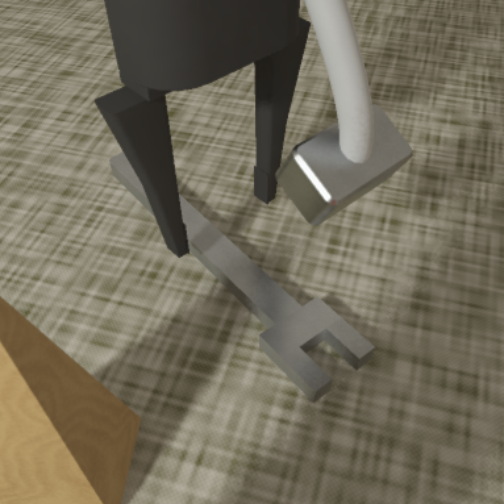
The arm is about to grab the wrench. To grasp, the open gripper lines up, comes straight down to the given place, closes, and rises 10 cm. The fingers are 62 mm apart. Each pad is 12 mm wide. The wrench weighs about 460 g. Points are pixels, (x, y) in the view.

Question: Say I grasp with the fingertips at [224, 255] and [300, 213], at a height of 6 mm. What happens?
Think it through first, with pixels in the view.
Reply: Way in: a finger hits the wrench at [218, 244].
Answer: A finger hits the wrench on the way in.
